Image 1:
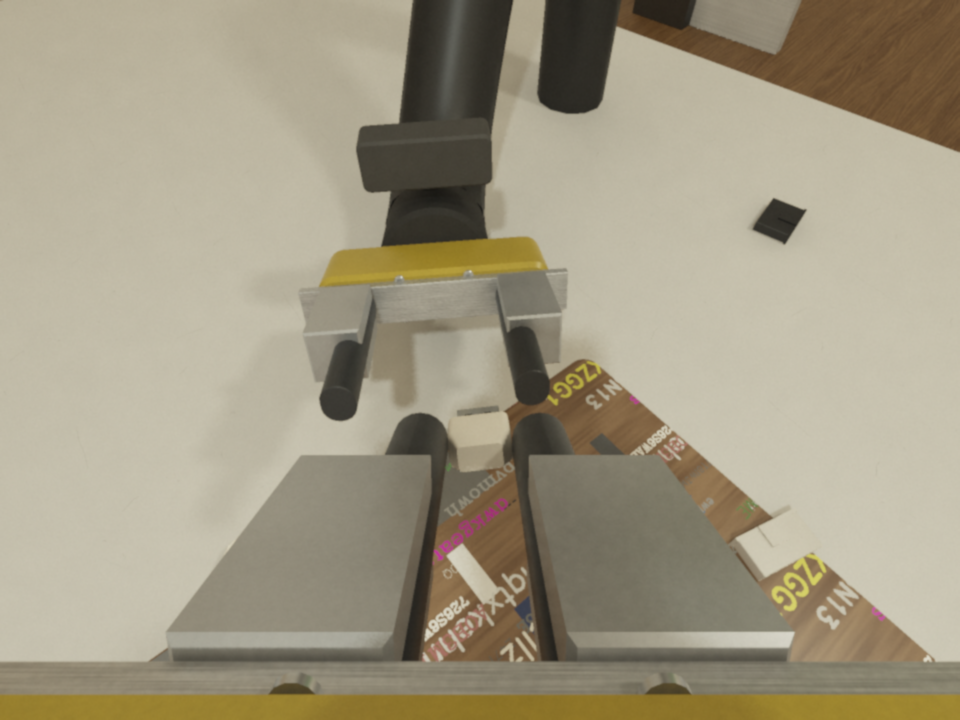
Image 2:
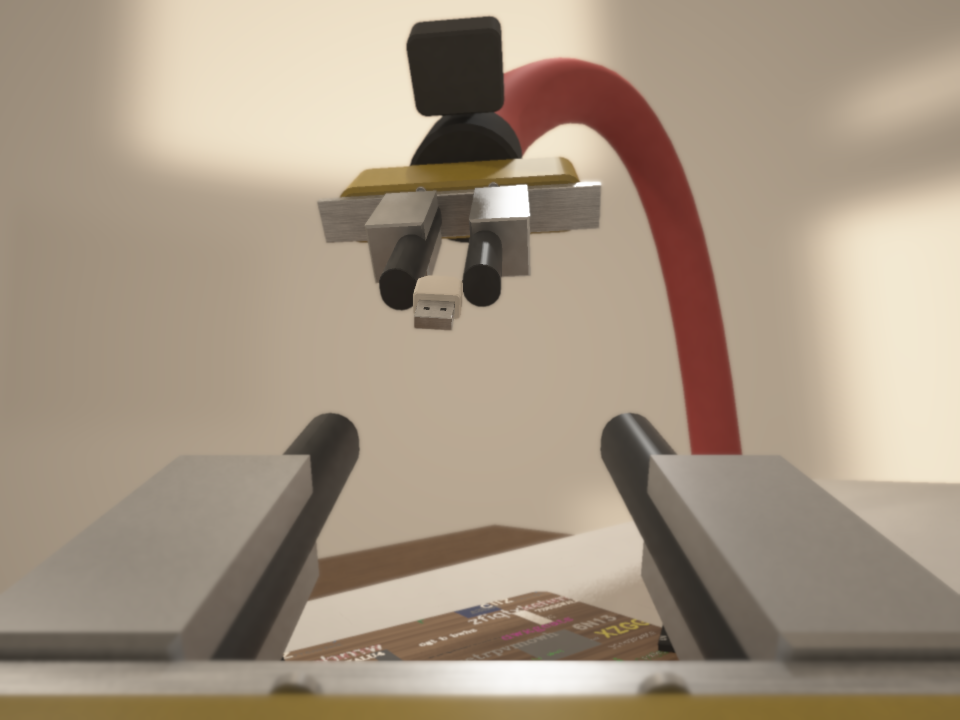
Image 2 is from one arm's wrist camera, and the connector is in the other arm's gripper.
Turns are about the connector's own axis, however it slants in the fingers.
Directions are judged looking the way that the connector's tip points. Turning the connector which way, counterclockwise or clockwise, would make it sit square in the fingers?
Clockwise
